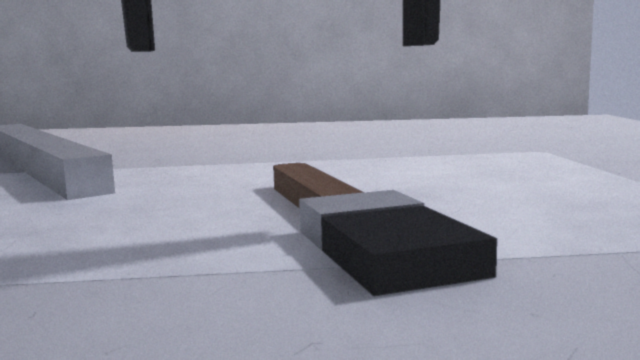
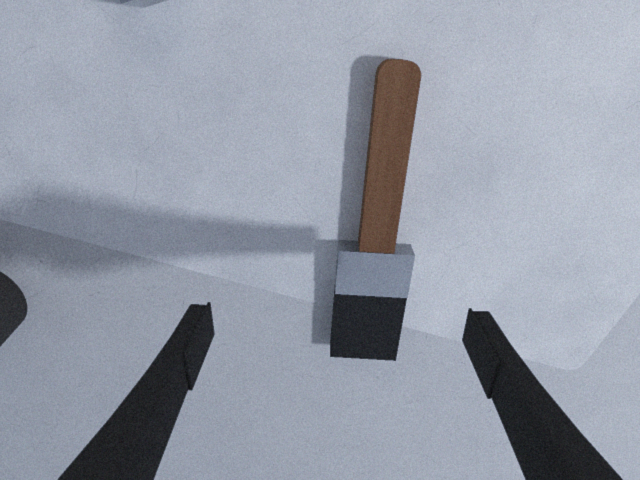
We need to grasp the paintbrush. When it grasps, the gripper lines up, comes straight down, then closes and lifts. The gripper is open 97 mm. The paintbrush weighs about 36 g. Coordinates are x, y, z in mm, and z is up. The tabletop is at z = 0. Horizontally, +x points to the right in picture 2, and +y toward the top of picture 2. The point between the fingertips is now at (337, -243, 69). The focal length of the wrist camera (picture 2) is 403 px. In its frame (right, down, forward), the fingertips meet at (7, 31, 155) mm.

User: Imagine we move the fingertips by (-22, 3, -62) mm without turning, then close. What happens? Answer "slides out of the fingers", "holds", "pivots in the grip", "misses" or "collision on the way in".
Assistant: collision on the way in
